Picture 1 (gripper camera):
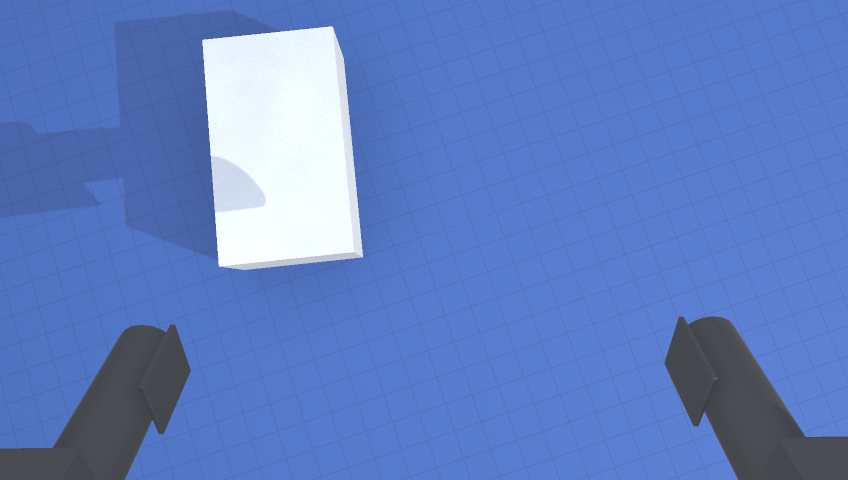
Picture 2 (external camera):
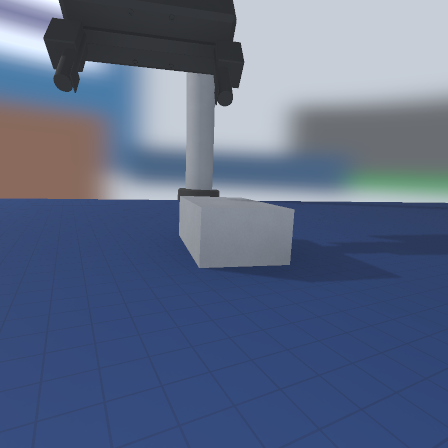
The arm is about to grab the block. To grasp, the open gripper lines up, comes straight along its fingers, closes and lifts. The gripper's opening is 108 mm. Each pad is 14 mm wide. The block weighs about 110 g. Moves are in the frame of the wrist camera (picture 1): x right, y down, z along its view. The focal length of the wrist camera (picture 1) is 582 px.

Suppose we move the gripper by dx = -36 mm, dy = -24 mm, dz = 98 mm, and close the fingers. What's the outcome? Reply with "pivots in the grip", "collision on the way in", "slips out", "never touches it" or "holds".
holds
